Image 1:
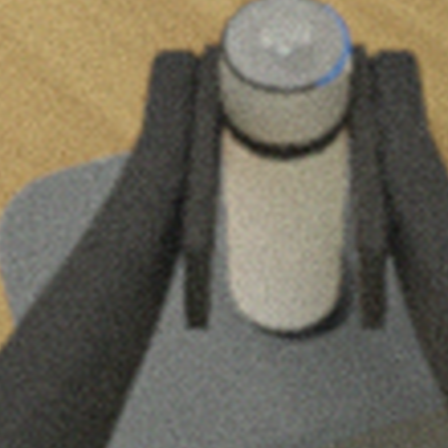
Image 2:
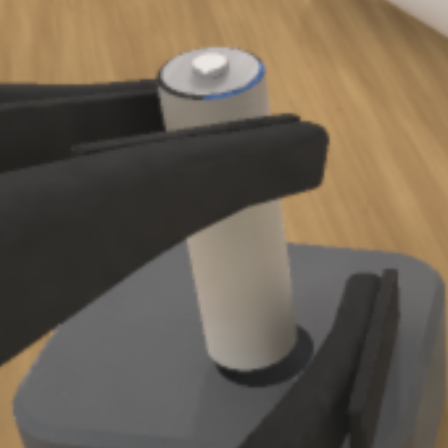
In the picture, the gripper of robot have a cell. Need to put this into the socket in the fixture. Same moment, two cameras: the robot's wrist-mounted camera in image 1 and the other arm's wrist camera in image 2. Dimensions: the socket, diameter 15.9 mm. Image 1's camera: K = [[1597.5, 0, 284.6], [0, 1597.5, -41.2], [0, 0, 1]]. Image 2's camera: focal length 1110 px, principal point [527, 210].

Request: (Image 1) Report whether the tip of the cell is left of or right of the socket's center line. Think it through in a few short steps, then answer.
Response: Tip at [285, 282], socket at [297, 287]
Gap along the axis ≈ 2.3 mm
Pushed straight in, it lands at [285, 290]
Its miss has a component of 12.8 px left
Scale that way ≈ 7.52 px/mm
Offset = 12.8 / 7.52 = 1.7 mm
=> left
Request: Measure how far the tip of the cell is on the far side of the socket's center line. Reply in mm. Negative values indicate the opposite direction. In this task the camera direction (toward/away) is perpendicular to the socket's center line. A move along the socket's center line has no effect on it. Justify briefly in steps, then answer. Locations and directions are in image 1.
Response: Image 1: tip at [285, 282], socket at [297, 287]
Image 2: tip at [252, 340], socket at [264, 352]
Let g be the gap along the axis, d the offset away from image 1's camera, and s the offset to the right in image 1
s ≈ -1.7 mm
In image 1 it looks 0.7 mm out along the axis: 0.51 g + 0.86 d + 0.01 s = 0.7
In image 2 it looks 2.2 mm out along the axis: 0.73 g + 0.51 d - 0.45 s = 2.2
Solving: g = 2.4 mm, d = -0.6 mm
=> -0.6
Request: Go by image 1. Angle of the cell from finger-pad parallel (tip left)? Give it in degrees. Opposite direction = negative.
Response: 0
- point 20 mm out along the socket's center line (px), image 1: [298, 203]
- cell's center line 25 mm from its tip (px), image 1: [285, 172]
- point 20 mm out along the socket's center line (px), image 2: [250, 256]
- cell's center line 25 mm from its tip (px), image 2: [233, 217]
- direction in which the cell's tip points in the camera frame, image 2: [-0.03, 0.80, 0.60]
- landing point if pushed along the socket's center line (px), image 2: [254, 350]
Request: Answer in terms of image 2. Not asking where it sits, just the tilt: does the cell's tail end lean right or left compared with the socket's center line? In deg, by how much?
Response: 0°
